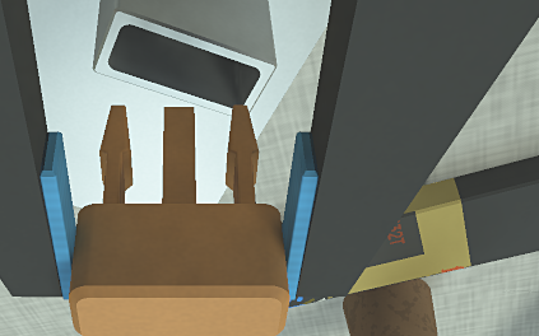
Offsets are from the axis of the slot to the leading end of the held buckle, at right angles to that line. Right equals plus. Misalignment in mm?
-0.9 mm

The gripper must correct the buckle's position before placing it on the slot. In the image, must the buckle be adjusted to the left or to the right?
To the right

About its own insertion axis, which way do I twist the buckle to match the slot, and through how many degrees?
Clockwise, through 22 degrees.

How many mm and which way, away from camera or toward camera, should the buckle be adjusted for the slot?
2.2 mm toward the camera.

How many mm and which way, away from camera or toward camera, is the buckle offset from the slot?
2.2 mm away from the camera.
